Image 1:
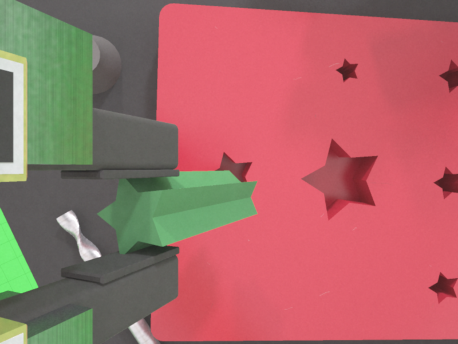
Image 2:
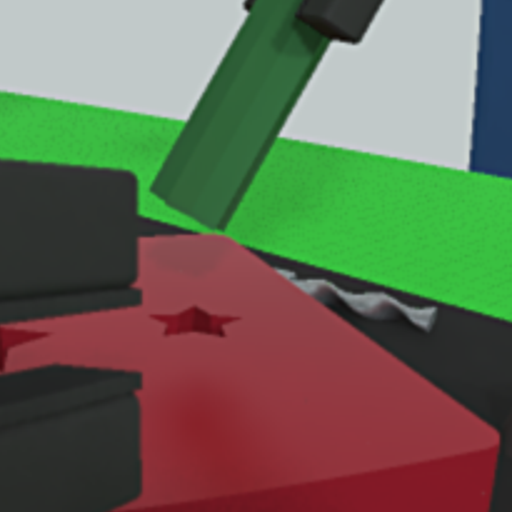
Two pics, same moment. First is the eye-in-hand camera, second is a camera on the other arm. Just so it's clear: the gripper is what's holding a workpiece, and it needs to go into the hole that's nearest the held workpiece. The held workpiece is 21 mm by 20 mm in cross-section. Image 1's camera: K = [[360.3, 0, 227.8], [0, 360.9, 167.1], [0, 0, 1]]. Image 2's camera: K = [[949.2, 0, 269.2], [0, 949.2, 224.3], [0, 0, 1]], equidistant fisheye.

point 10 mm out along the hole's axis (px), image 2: (195, 282)
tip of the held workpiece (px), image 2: (186, 213)
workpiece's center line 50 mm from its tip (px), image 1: (166, 209)
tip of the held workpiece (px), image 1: (236, 196)
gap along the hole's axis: 25 mm
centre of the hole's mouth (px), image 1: (231, 176)

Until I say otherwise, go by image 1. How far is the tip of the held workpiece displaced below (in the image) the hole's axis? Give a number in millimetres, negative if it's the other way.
7

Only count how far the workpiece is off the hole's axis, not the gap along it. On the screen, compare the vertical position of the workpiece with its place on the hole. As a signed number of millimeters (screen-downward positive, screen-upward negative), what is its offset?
+7 mm
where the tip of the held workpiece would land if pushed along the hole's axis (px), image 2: (184, 313)

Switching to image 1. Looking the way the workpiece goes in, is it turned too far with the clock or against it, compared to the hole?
Against it
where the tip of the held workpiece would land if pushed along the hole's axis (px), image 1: (231, 190)

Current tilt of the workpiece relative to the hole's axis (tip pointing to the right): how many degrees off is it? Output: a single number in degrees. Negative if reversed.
28.9

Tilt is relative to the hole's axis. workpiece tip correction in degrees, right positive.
-28.9
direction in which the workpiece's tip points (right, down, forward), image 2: [-0.49, 0.87, 0.04]
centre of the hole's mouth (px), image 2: (194, 322)
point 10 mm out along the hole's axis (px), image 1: (232, 178)

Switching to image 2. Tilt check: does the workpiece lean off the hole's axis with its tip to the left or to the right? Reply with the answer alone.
left

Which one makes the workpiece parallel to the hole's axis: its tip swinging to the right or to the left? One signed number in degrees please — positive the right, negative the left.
27.7
